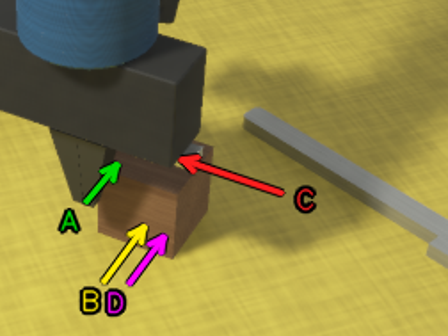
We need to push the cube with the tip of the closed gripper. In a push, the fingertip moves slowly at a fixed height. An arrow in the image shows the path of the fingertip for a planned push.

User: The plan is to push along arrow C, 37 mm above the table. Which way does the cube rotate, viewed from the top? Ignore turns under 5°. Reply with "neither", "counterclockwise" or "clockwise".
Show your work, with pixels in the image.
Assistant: The push goes from (281, 192) to (182, 159).
In the image, it goes mostly left.
The center of mass is at (154, 189). Projected to the push's height, it's at (155, 172).
The push's line passes above the center of mass.
Pushing left, above the center of mass, turns it counterclockwise.
Answer: counterclockwise
